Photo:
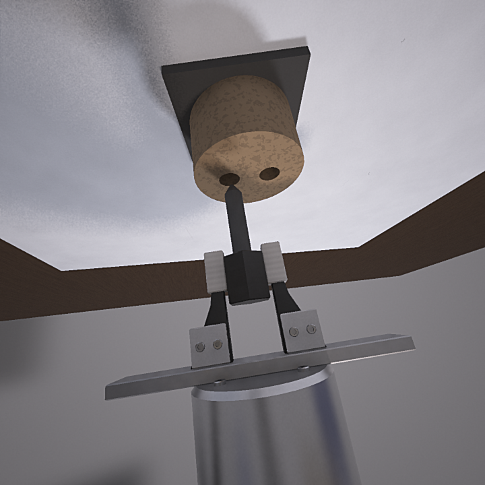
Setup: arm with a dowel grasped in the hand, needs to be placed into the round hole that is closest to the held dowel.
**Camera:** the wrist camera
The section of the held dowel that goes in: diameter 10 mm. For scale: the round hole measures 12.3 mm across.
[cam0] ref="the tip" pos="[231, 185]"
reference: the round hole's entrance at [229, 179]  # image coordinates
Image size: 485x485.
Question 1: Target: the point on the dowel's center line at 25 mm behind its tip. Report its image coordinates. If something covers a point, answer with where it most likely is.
[237, 224]

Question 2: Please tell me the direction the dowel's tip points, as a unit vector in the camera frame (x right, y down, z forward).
[-0.15, -0.93, 0.32]

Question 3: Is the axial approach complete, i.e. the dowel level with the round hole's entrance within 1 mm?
no

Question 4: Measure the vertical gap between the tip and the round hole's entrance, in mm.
3.8 mm

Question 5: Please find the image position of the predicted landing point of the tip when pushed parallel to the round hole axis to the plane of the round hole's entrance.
[230, 180]

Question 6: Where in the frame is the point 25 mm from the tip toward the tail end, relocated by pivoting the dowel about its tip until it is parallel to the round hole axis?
[237, 224]

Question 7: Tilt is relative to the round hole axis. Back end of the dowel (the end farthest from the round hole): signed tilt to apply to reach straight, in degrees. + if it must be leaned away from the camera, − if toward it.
-2.3°

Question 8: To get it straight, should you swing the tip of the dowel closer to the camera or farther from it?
farther

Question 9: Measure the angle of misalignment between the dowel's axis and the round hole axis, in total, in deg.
2.4 degrees
